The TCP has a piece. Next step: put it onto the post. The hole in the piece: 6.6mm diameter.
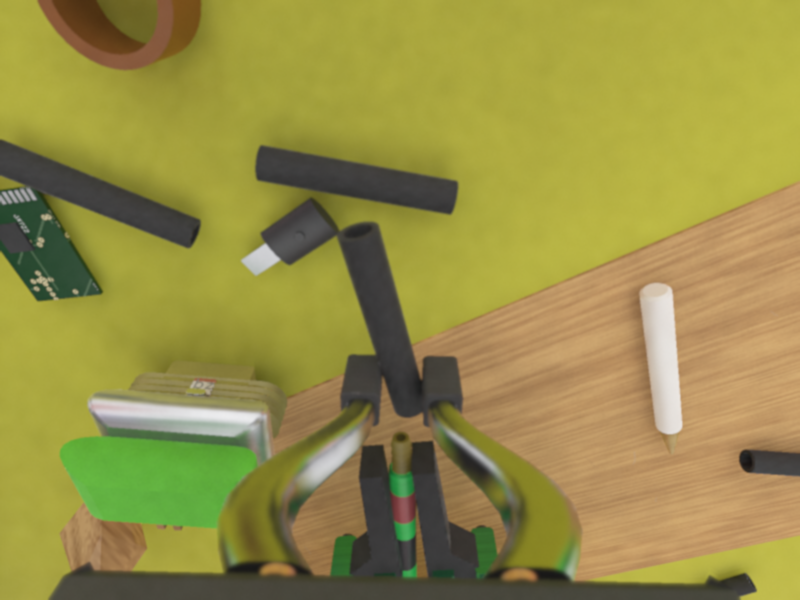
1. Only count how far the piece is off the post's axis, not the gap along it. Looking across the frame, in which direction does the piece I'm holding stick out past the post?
To the right.
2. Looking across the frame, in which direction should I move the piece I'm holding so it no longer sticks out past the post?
To the left.
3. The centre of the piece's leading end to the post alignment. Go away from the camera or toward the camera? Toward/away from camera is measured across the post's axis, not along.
Toward
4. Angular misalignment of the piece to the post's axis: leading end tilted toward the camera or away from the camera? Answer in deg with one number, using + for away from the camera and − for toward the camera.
4
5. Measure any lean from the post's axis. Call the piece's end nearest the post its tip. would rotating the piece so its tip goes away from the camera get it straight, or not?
no
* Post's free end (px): [400, 437]
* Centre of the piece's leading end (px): [410, 405]
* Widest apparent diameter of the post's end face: 17 px
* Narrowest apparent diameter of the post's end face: 12 px
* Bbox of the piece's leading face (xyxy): [394, 393, 427, 418]
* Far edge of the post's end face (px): [400, 431]
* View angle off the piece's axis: 46°
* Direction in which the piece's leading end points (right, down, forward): [0.22, 0.81, 0.54]
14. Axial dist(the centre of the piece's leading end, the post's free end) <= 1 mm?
No
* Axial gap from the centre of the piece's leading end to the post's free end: 10.5 mm
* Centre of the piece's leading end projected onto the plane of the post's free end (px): [411, 433]
